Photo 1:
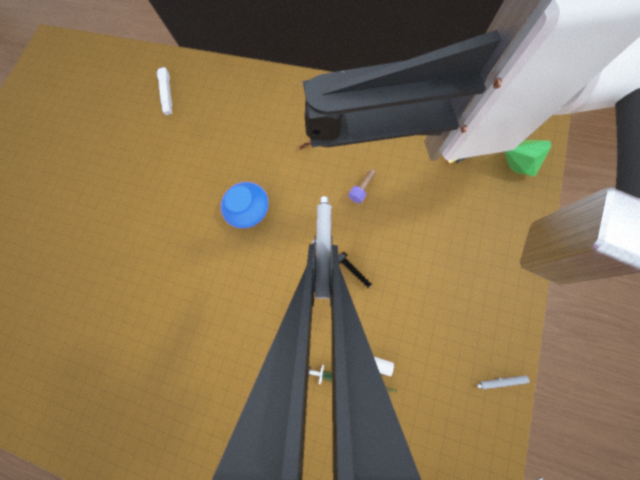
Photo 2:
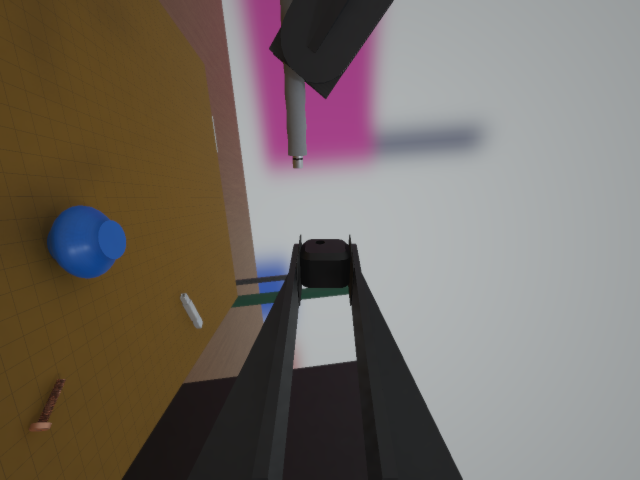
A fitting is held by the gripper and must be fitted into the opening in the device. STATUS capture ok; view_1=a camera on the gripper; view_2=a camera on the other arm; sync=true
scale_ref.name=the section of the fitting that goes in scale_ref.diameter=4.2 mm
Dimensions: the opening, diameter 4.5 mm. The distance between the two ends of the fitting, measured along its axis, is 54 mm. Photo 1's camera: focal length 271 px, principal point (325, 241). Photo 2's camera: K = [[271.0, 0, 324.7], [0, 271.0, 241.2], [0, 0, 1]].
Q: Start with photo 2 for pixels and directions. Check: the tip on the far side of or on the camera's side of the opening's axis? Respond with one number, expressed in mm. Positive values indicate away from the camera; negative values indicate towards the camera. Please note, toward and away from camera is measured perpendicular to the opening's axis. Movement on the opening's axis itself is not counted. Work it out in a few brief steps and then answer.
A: Photo 2: tip at (298, 167), opening at (320, 242)
Photo 1: tip at (324, 198), opening at (316, 132)
Let g be the gap along the axis, d the offset away from photo 2's camera, and s the offset to the right in photo 2
s ≈ -8.9 mm
In photo 2 it looks 30.4 mm out along the axis: 0.91 g + 0.42 d + 0.02 s = 30.4
In photo 1 it looks 5.9 mm across the axis (right is positive): -0.99 d - 0.1 s = 5.9
Solving: g = 35.9 mm, d = -5.1 mm
Answer: -5.1
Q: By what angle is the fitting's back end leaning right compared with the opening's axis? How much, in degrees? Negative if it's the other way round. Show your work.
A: Tip at (298, 167)
30 mm back along its center line: (294, 82)
If it were straight, that would be at (294, 82)
The difference has a component of 0.0 px right
At about 2.78 px/mm, that's 0.0 / 2.78 = 0.0 mm
Its back end leans asin(0.0 / 30) = 0° that way
Answer: 0
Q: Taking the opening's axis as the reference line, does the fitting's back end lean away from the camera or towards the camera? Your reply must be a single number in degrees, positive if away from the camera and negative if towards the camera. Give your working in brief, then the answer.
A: If it were straight, the fitting would be seen about 81° from end-on
It's seen about 81° from end-on
Its back end leans 81 - 81 = 0°
Answer: 0
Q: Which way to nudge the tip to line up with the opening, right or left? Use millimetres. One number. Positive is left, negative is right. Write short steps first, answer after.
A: Tip at (298, 167), opening at (320, 242)
Gap along the axis ≈ 36.0 mm
Pushed straight in, it lands at (301, 247)
Its miss has a component of 18.8 px left
Scale that way ≈ 2.12 px/mm
Offset = 18.8 / 2.12 = 8.9 mm
Answer: -8.9
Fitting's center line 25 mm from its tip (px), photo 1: (323, 241)
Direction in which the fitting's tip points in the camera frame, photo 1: [0.02, -0.96, 0.28]
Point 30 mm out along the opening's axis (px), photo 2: (319, 179)
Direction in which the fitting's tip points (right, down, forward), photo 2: [0.00, 0.91, 0.42]
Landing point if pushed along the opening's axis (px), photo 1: (325, 142)
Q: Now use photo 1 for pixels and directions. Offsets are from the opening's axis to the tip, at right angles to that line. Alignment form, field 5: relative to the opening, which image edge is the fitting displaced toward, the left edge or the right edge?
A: Right edge
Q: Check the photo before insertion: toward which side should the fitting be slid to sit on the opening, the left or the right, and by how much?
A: The left, 5.7 mm
